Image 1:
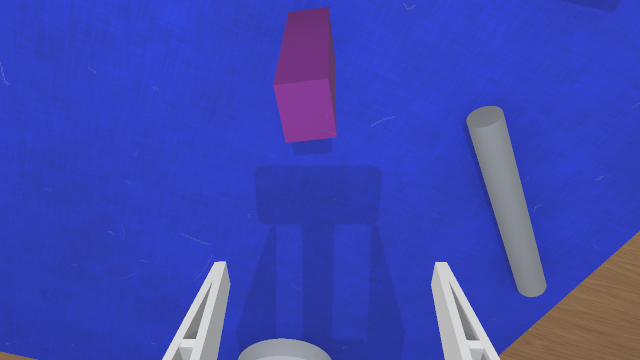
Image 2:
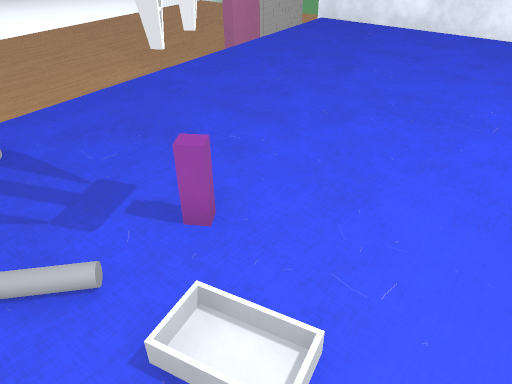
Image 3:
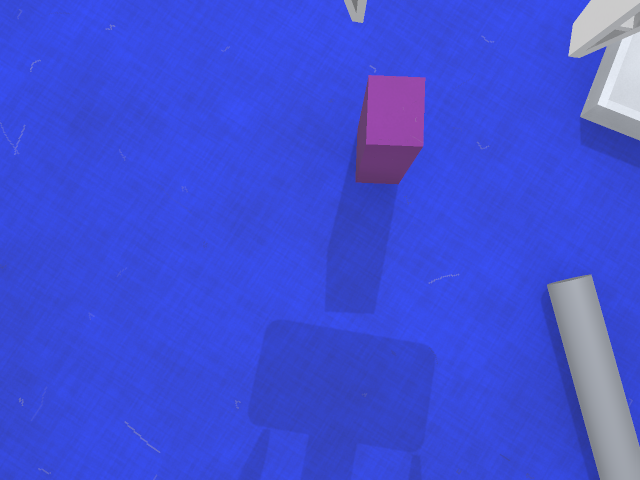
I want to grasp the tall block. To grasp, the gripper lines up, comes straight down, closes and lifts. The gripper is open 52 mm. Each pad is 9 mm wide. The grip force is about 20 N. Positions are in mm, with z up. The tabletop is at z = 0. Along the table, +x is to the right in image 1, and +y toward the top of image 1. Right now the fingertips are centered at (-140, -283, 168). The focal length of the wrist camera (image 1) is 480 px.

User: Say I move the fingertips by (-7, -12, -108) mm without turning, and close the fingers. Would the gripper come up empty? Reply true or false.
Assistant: false

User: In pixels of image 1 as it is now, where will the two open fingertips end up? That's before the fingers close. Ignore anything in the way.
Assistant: (255, 108) and (372, 108)

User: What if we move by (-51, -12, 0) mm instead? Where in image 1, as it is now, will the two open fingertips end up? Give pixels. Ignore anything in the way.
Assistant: (46, 301) and (236, 301)

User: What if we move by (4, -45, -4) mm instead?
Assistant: (258, 358) and (422, 359)

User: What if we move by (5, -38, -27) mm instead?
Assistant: (268, 287) and (418, 287)

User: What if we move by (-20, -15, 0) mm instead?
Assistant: (162, 308) and (352, 309)

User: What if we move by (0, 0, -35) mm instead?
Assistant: (247, 187) and (413, 187)

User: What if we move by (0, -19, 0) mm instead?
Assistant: (236, 319) and (423, 320)

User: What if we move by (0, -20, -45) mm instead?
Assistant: (255, 215) and (402, 214)
